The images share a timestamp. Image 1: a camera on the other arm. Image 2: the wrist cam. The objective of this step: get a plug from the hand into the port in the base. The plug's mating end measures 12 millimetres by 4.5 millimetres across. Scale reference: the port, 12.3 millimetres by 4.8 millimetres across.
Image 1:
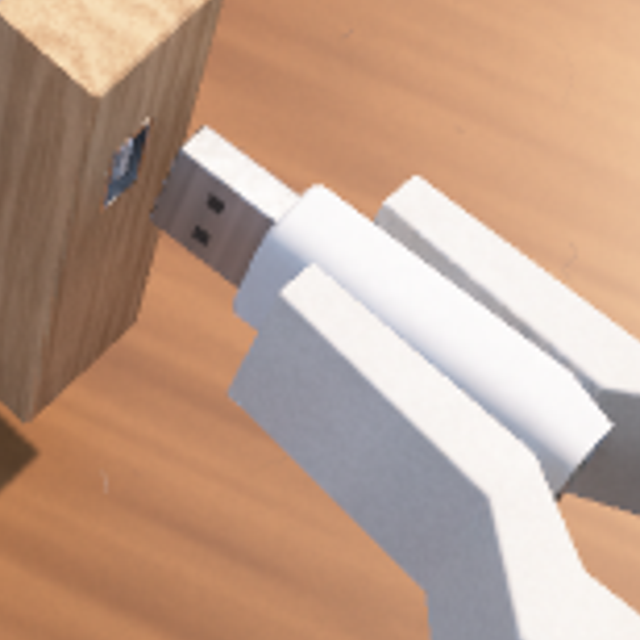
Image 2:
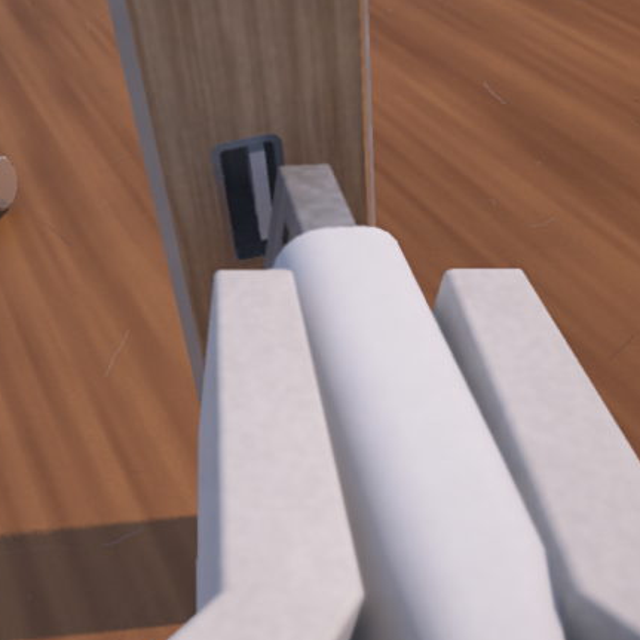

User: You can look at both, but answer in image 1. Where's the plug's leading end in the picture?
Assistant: (175, 172)
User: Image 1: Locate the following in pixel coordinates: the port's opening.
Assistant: (126, 165)
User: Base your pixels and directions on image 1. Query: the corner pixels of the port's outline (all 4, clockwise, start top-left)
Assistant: (116, 152), (149, 121), (135, 178), (103, 208)
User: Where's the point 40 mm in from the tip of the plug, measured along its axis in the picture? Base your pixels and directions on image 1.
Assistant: (507, 425)
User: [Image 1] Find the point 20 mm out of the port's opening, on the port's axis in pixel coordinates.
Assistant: (278, 299)
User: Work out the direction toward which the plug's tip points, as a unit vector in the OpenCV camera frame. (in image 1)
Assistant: [-0.75, -0.60, 0.28]
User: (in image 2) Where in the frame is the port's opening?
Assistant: (254, 203)
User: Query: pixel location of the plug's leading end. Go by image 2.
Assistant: (293, 223)
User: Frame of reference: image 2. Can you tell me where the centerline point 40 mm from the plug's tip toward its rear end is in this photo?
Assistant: (431, 600)
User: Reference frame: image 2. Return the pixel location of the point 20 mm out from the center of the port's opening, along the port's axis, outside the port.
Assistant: (281, 349)
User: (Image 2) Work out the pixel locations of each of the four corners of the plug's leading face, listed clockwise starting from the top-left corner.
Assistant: (277, 164), (329, 162), (308, 276), (261, 278)
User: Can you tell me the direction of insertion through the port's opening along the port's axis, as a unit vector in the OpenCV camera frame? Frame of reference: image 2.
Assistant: [0.00, -0.73, 0.69]
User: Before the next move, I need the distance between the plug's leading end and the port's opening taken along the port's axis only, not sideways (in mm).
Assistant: 3.8 mm
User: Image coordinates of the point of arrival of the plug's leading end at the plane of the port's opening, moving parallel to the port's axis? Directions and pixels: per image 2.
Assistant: (288, 199)
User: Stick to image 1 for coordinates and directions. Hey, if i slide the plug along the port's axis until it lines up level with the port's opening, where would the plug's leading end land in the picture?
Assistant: (147, 147)
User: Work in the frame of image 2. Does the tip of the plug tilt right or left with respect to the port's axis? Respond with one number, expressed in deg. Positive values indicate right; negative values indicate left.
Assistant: -4
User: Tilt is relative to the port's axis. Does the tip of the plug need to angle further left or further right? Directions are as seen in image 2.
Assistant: Further right
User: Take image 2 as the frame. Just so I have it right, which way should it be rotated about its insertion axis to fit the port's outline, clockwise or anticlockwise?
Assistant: Anticlockwise
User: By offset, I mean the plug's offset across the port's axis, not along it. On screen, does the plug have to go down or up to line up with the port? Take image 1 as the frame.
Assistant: Down
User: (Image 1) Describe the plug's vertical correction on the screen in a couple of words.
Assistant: Move it down
